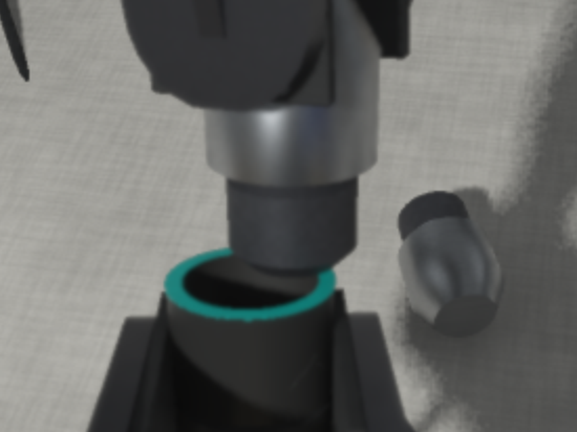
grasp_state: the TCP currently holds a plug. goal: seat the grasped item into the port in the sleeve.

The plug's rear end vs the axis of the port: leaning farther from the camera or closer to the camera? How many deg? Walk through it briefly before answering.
Leading end at (293,259)
20 mm back along its center line: (291,109)
If it were straight, that would be at (291,109)
The difference has a component of 0.0 px farther from the camera
At about 2.35 px/mm, that's 0.0 / 2.35 = 0.0 mm
Its rear end leans asin(0.0 / 20) = 0° that way
So: 0°

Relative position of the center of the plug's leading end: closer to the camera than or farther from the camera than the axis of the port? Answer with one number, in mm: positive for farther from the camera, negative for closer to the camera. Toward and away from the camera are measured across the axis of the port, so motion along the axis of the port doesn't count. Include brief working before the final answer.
Leading end at (293,259), port at (250,280)
Gap along the axis ≈ 0.1 mm
Pushed straight in, it lands at (293,260)
Its miss has a component of 18.8 px farther from the camera
Scale that way ≈ 3.25 px/mm
Offset = 18.8 / 3.25 = 5.8 mm
So: 5.8

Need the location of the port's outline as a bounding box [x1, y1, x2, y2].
[181, 252, 319, 310]

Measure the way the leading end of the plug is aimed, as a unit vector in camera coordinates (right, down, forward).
[0.01, 0.90, 0.44]
